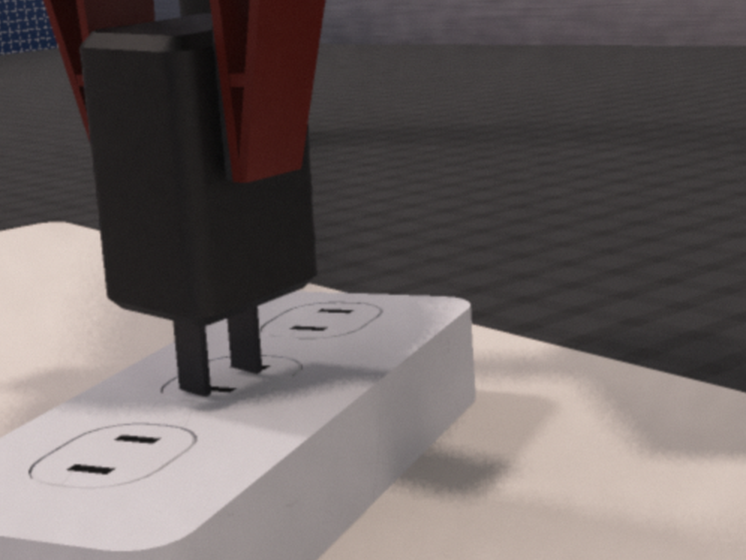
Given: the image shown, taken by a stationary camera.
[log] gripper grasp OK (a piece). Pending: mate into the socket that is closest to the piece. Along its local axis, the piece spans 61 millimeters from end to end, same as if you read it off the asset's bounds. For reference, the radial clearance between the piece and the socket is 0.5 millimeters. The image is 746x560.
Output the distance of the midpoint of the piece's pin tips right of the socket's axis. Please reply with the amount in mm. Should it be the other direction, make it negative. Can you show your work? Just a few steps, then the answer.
Bottom at (221, 381), socket at (232, 377)
Gap along the axis ≈ 0.5 mm
Pushed straight in, it lands at (221, 384)
Its miss has a component of 11.3 px left
Scale that way ≈ 5.76 px/mm
Offset = 11.3 / 5.76 = 2.0 mm
Final answer: -2.0
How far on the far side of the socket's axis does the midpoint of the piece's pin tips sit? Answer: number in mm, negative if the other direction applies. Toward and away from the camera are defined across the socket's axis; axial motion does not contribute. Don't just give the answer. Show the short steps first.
Bottom at (221, 381), socket at (232, 377)
Gap along the axis ≈ 0.5 mm
Pushed straight in, it lands at (221, 384)
Its miss has a component of 5.7 px towards the camera
Scale that way ≈ 1.72 px/mm
Offset = 5.7 / 1.72 = 3.3 mm
Final answer: -3.3
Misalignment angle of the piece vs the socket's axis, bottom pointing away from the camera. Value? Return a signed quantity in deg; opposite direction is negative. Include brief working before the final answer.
If it were straight, the piece would be seen about 73° from end-on
It's seen about 69° from end-on
Its top leans 73 - 69 = 4° towards the camera, so its bottom points away from the camera
Final answer: 4
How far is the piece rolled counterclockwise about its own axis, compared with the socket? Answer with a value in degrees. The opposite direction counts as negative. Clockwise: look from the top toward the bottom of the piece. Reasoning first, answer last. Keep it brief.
Across its bottom, its midline runs from (192, 394) to (249, 369)
Matched to the socket, that would run from (201, 396) to (240, 367)
So it's rolled about 16° clockwise
Final answer: -16
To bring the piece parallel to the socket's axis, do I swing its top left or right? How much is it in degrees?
1° left
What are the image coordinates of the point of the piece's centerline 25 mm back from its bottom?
(209, 242)
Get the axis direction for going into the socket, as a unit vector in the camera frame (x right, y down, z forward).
[0.08, 0.97, 0.23]
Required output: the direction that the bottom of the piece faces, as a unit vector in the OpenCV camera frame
[0.06, 0.96, 0.29]
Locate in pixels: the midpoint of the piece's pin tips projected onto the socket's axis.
(232, 375)
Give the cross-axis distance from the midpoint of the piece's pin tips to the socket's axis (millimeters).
3.8
